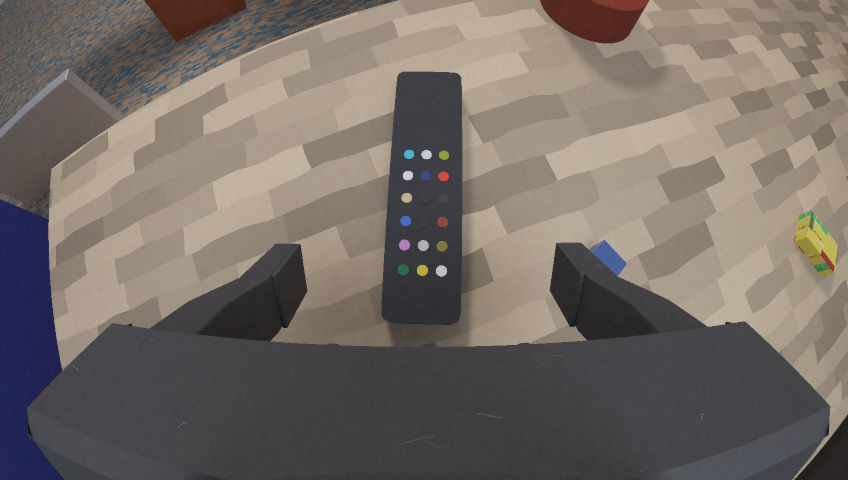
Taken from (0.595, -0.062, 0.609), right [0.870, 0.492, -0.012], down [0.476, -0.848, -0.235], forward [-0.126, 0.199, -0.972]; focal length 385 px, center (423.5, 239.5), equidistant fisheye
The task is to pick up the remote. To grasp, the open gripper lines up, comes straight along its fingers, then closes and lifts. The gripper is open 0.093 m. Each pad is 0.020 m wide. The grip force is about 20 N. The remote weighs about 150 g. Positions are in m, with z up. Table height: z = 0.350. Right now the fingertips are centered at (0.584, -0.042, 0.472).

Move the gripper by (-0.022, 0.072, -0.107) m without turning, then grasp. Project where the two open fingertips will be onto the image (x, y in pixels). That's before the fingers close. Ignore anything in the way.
(383, 187) and (518, 187)

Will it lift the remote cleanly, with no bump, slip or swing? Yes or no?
Yes

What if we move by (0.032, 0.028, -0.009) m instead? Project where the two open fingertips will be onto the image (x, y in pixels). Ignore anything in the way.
(416, 250) and (633, 248)

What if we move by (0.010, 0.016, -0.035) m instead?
(363, 261) and (560, 260)

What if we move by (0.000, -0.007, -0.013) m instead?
(306, 287) and (536, 287)

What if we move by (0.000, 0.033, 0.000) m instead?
(350, 195) and (584, 196)
